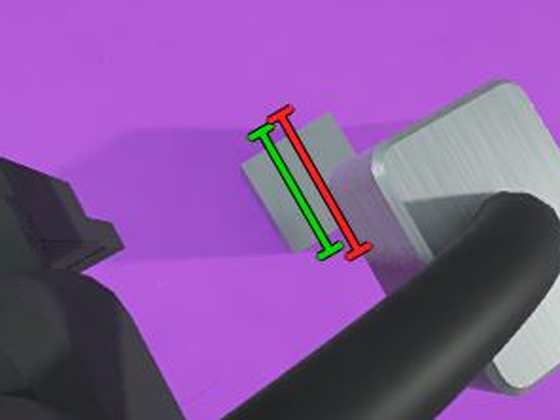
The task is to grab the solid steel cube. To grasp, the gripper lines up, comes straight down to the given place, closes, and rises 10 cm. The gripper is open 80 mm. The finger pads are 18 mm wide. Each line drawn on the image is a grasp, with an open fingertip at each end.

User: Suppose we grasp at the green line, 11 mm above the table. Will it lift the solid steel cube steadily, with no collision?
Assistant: Yes.
